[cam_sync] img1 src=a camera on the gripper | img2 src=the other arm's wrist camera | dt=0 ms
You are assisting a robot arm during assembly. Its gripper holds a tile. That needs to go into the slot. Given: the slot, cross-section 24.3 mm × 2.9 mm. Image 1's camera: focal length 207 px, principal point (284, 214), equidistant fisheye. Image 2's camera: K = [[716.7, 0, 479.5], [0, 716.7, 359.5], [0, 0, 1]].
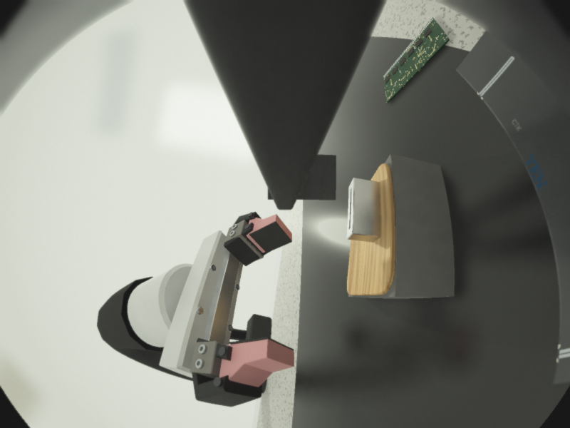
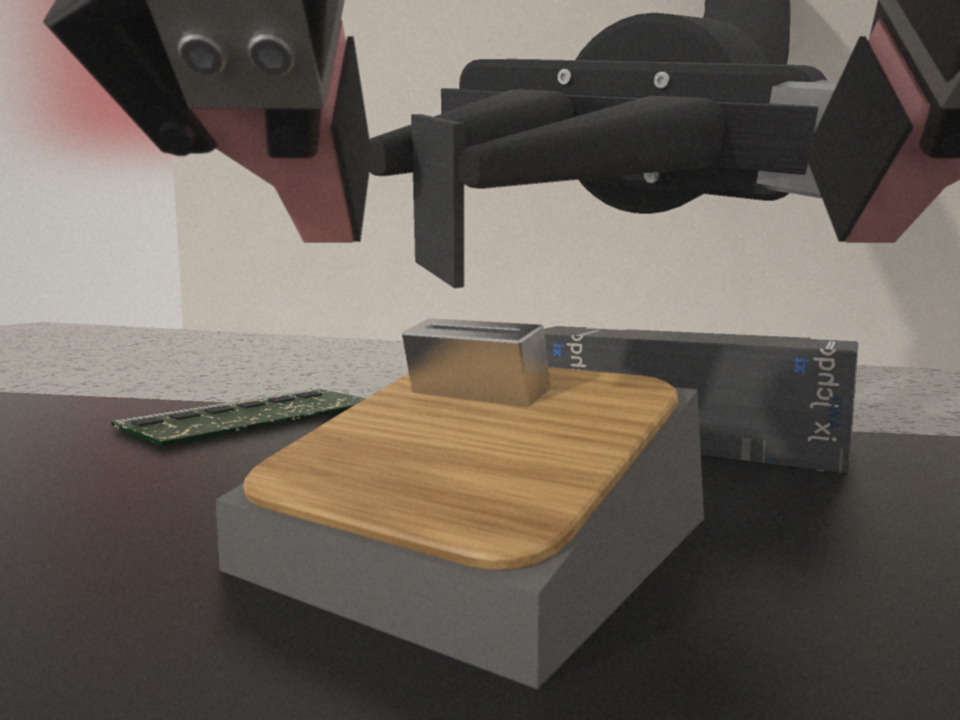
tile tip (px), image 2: (438, 274)
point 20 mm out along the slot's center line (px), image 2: (457, 243)
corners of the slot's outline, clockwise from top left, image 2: (424, 327), (432, 323), (518, 329), (512, 333)
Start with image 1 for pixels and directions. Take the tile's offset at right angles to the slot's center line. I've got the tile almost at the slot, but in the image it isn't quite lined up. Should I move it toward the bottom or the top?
bottom
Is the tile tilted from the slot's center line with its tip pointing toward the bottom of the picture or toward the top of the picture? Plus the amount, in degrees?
up, 7.2°
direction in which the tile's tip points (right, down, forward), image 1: [1.00, 0.00, 0.00]
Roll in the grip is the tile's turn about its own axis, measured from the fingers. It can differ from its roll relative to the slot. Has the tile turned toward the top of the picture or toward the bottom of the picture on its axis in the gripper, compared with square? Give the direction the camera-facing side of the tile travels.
down
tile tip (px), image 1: (335, 177)
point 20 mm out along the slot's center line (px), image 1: (314, 202)
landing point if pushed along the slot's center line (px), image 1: (354, 180)
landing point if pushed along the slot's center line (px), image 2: (444, 315)
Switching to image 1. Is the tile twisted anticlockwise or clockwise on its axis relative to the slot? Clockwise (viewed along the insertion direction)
clockwise
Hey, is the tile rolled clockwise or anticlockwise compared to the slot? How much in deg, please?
clockwise, 30.8°
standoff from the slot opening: 11 mm
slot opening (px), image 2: (470, 328)
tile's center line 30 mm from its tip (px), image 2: (436, 147)
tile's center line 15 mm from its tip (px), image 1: (308, 177)
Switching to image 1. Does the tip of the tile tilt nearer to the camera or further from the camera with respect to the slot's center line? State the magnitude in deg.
further, 5.8°
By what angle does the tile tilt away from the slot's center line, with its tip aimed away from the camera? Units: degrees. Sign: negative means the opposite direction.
5.8
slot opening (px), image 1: (350, 207)
